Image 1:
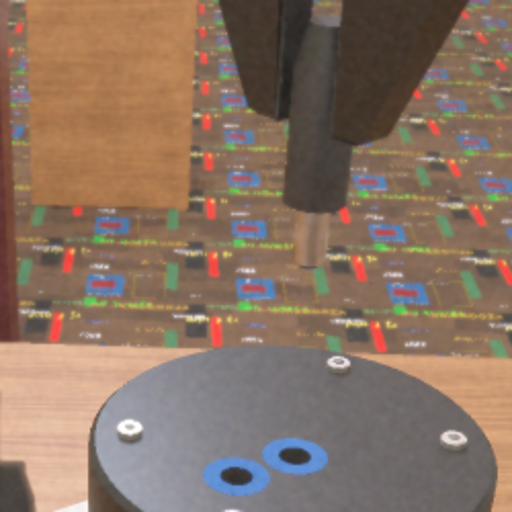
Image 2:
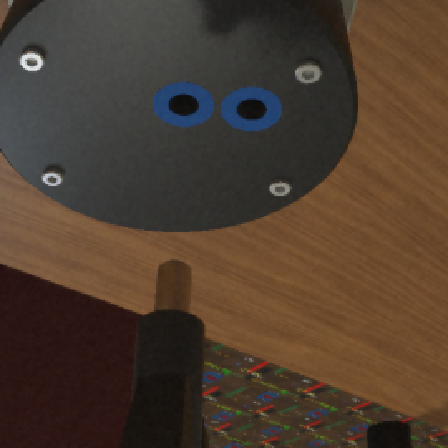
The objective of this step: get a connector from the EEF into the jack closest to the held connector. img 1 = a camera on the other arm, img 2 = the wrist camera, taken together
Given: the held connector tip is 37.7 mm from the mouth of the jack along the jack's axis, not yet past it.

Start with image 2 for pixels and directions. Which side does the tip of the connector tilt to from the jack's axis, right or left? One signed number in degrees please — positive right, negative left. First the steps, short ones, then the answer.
Tip at (175, 266)
10 mm back along its center line: (171, 320)
If it were straight, that would be at (171, 320)
The difference has a component of 0.1 px left
At about 6.57 px/mm, that's 0.1 / 6.57 = 0.0 mm
Its rear end leans asin(0.0 / 10) = 0° that way
=> 0
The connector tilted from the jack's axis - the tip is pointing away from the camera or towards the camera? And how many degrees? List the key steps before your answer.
Tip at (175, 266)
10 mm back along its center line: (171, 320)
If it were straight, that would be at (171, 320)
The difference has a component of 0.2 px away from the camera
At about 3.23 px/mm, that's 0.2 / 3.23 = 0.1 mm
Its rear end leans asin(0.1 / 10) = 1° that way, so its tip points towards the camera
=> towards, 1 degree
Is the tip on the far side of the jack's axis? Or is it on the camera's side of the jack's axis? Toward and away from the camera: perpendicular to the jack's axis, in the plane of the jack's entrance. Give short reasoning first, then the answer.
Image 2: tip at (175, 266), jack at (183, 104)
Image 1: tip at (308, 264), jack at (294, 456)
Let g be the gap along the axis, d the offset away from image 2's camera, and s the offset to the right in image 2
s ≈ 0.7 mm
In image 2 it looks 25.7 mm out along the axis: 0.66 g + 0.75 d = 25.7
In image 1 it looks -1.1 mm across the axis (right is positive): -0.64 d - 0.77 s = -1.1
Solving: g = 37.9 mm, d = 0.9 mm
=> far side
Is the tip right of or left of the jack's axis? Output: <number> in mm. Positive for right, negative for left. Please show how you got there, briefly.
Tip at (175, 266), jack at (183, 104)
Gap along the axis ≈ 37.7 mm
Pushed straight in, it lands at (187, 108)
Its miss has a component of 3.7 px right
Scale that way ≈ 5.22 px/mm
Offset = 3.7 / 5.22 = 0.7 mm
=> 0.7
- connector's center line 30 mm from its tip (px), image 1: (326, 83)
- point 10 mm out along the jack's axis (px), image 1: (299, 408)
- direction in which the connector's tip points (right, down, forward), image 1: [-0.01, 0.84, 0.54]
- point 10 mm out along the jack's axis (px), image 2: (180, 140)
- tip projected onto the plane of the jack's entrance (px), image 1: (289, 454)
